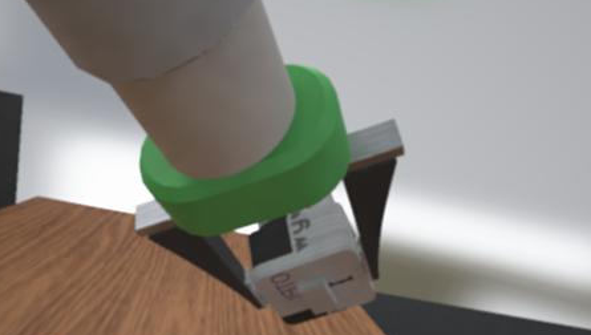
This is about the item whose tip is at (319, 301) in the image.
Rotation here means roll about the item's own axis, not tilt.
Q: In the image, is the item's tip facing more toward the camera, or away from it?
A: toward
